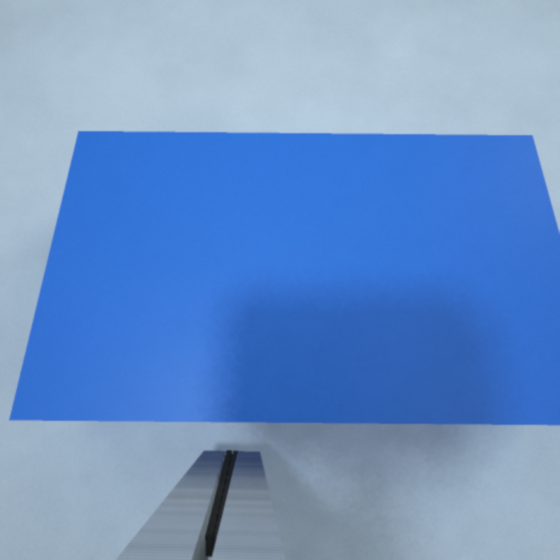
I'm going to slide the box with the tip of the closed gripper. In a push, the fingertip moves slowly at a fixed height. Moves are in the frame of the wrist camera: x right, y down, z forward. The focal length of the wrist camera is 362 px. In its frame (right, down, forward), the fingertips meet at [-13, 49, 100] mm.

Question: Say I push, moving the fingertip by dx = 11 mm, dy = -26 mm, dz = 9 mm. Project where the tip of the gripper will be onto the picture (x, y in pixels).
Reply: [273, 355]

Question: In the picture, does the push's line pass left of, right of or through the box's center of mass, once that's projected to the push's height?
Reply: Through it

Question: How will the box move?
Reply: It slides along with almost no turn.
